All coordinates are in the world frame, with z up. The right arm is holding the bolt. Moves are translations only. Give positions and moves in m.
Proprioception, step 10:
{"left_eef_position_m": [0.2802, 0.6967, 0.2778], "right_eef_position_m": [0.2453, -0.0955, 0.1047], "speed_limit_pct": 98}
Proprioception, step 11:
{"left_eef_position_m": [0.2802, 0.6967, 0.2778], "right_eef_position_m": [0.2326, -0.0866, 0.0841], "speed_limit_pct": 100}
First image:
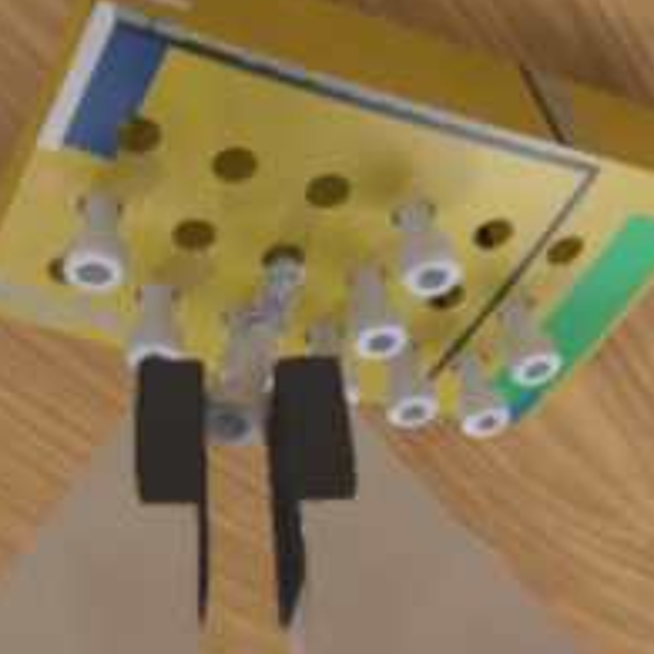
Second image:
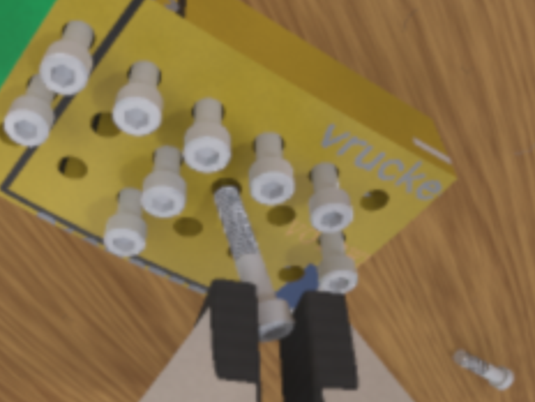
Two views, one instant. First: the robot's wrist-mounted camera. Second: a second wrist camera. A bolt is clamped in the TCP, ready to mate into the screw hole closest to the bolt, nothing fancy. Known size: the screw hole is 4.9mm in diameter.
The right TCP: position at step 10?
[0.2453, -0.0955, 0.1047]
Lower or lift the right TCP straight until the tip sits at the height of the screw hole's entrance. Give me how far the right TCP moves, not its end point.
[0.0000, 0.0000, -0.0016]
